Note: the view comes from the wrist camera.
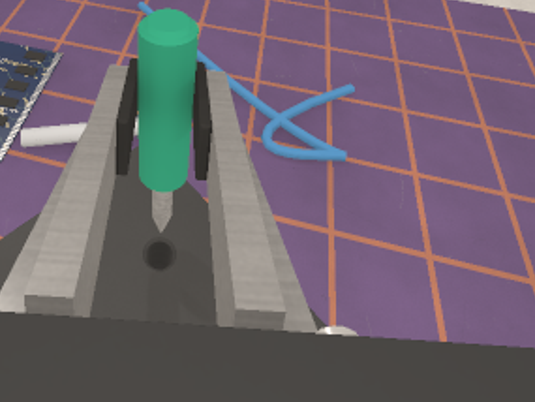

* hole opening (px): (159, 253)
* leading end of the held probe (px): (161, 231)
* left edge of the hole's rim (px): (145, 252)
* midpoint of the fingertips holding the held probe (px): (166, 83)
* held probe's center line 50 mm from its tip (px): (165, 101)
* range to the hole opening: 16.1 cm
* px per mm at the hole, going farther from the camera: 3.4
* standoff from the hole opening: 12 mm
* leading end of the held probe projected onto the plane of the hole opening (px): (159, 249)
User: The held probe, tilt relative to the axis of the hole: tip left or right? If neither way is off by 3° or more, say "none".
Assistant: none
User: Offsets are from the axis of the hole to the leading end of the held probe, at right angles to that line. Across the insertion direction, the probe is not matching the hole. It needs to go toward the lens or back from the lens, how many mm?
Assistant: Toward the lens, 1 mm.
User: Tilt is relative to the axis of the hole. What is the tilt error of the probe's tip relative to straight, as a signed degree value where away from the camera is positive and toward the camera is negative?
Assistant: -7°
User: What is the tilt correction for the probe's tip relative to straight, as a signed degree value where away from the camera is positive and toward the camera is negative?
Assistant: +7°
